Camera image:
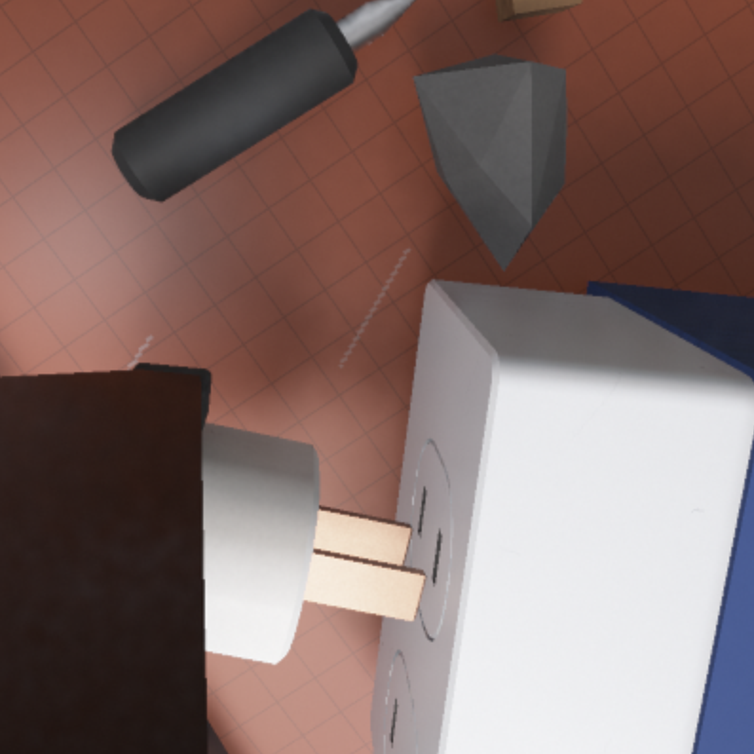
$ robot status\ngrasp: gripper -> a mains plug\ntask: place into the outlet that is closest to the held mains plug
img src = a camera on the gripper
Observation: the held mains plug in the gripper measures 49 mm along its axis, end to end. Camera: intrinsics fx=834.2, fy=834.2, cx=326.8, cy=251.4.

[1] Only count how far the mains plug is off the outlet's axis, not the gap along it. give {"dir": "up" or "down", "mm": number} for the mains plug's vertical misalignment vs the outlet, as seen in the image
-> {"dir": "down", "mm": 4.8}

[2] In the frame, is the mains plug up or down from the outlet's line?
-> It's down from the line in the frame.

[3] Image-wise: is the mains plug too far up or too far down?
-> Too far down

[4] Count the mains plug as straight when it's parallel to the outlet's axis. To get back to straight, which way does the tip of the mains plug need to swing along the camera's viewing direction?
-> Toward the camera

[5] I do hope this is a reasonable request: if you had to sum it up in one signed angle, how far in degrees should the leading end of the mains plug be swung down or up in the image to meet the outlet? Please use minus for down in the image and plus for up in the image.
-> +6°

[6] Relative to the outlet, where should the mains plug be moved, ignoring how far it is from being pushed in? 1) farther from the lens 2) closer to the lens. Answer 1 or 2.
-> 2
